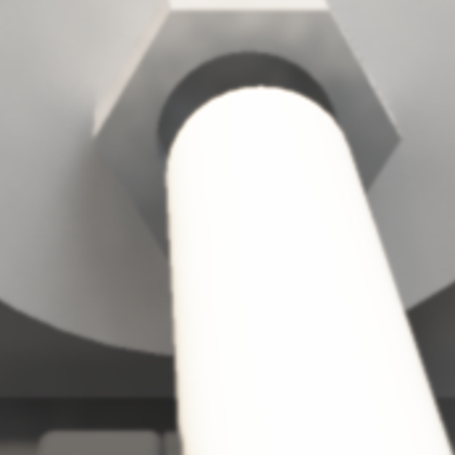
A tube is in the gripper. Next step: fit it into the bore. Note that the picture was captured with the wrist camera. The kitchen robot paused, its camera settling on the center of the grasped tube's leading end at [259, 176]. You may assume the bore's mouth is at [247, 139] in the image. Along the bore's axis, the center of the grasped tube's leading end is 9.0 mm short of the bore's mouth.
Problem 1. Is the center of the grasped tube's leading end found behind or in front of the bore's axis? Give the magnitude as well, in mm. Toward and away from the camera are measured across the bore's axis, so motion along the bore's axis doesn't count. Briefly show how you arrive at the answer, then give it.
Tip at [259, 176], bore at [247, 139]
Gap along the axis ≈ 9.0 mm
Pushed straight in, it lands at [254, 150]
Its miss has a component of 12.9 px away from the viewer
Scale that way ≈ 8.2 px/mm
Offset = 12.9 / 8.2 = 1.6 mm
Answer: 1.6 mm behind
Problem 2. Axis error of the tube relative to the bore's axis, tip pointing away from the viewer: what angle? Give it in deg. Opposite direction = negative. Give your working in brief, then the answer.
Tip at [259, 176]
50 mm back along its center line: [296, 373]
If it were straight, that would be at [296, 373]
The difference has a component of 0.0 px away from the viewer
At about 10.65 px/mm, that's 0.0 / 10.65 = 0.0 mm
Its back end leans asin(0.0 / 50) = 0° that way
Answer: 0
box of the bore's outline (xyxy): [157, 52, 338, 223]
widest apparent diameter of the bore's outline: 183 px
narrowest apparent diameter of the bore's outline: 171 px
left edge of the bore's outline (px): [158, 155]
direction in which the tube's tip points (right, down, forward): [0.02, -0.30, 0.95]
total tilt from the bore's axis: 0°
